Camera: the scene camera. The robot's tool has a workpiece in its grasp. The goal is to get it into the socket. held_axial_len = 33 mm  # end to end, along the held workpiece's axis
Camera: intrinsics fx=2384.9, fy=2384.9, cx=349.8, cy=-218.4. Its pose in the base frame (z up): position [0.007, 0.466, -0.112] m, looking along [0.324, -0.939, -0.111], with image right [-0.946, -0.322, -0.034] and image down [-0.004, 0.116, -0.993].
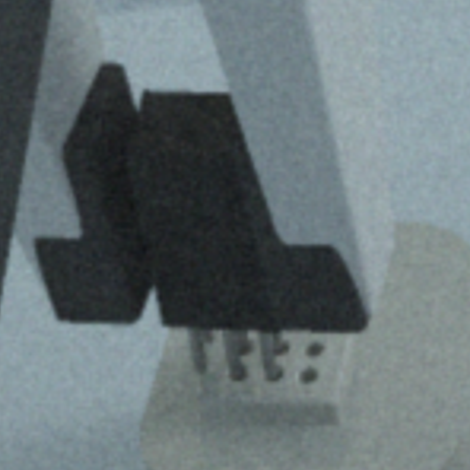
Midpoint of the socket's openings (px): [275, 360]
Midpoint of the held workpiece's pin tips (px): [239, 355]
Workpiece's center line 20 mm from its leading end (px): [214, 221]
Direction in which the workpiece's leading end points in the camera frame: [0.09, 0.78, 0.63]
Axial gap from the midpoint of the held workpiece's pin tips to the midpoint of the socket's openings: 1.3 mm
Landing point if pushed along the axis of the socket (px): [241, 365]
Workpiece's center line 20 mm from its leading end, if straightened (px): [211, 200]
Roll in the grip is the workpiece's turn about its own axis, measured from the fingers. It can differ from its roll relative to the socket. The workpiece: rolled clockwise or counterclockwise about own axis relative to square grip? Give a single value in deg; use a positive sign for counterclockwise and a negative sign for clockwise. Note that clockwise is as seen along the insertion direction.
+4
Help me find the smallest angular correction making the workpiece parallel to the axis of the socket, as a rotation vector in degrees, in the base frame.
[7, 3, -1]
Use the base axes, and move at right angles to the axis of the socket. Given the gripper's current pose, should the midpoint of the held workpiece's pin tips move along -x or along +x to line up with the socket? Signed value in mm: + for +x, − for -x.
-3.2
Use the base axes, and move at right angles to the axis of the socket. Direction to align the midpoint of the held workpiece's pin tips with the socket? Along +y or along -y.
-y
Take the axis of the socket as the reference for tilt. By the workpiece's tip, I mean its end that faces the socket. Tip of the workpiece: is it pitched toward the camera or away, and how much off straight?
Away, 8°
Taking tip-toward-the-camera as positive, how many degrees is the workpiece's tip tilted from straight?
-8 degrees
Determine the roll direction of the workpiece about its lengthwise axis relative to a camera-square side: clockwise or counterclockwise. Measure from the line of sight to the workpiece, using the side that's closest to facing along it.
Clockwise
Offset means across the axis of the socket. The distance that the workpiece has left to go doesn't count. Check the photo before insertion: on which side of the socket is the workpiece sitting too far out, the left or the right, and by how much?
The left, 3.4 mm
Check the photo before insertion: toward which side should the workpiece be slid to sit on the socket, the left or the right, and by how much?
The right, 3.4 mm
